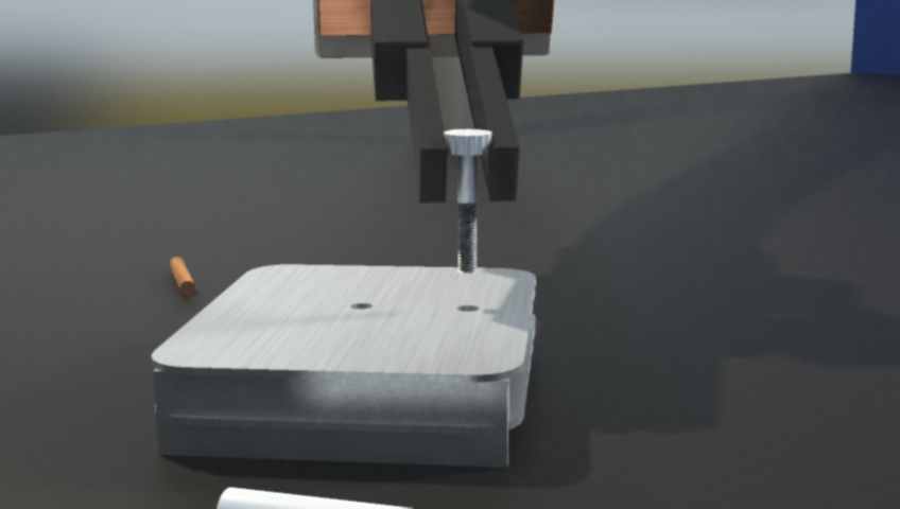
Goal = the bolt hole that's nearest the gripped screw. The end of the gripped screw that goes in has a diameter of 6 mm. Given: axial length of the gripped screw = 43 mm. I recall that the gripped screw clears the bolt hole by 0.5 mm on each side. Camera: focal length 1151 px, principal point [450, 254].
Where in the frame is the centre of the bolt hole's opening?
[467, 308]

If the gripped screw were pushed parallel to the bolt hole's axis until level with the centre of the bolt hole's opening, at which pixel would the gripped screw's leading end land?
[467, 308]

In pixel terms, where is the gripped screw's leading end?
[467, 271]

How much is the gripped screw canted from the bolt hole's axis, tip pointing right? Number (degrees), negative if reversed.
-0.4

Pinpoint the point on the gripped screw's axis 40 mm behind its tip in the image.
[467, 141]

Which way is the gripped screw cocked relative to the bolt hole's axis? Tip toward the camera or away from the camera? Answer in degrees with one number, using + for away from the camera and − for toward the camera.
0.3

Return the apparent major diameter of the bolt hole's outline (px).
23 px

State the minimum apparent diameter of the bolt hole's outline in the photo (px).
6 px

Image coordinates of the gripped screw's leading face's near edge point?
[467, 274]
